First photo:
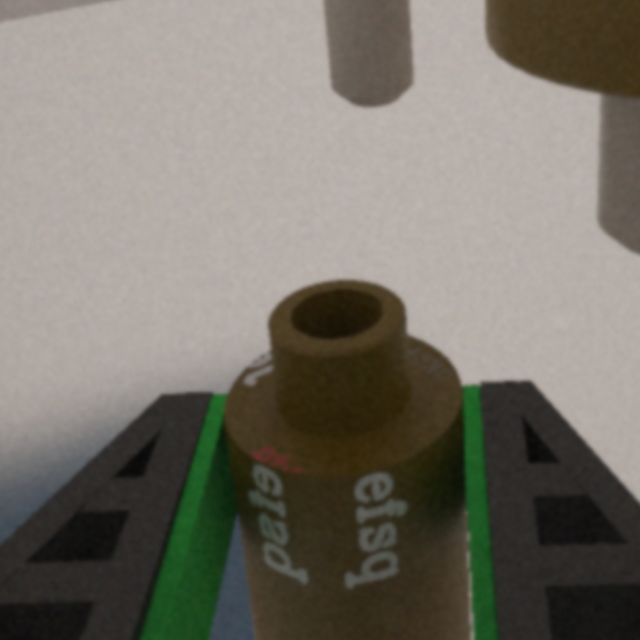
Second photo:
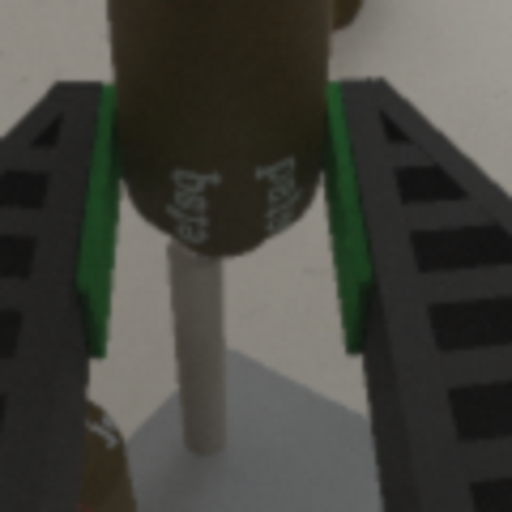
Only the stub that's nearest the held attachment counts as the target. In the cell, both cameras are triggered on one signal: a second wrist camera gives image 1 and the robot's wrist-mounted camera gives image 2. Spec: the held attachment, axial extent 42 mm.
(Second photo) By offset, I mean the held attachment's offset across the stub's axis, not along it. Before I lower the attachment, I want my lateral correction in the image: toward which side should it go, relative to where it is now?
The left.

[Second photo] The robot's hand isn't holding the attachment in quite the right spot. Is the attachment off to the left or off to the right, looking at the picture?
It's off to the right.

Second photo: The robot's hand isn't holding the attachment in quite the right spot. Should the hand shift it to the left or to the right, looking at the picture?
It should shift it to the left.

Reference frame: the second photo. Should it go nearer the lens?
No

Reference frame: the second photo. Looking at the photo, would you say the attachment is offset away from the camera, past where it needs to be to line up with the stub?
No

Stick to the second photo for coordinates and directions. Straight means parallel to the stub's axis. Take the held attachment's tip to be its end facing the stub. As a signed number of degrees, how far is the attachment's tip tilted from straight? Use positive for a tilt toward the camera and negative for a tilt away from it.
-3°

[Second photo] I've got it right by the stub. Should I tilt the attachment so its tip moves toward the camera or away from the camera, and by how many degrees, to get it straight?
Tip toward the camera, 3°

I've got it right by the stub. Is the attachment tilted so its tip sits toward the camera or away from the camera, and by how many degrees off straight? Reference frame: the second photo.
Tip away from the camera, 3°
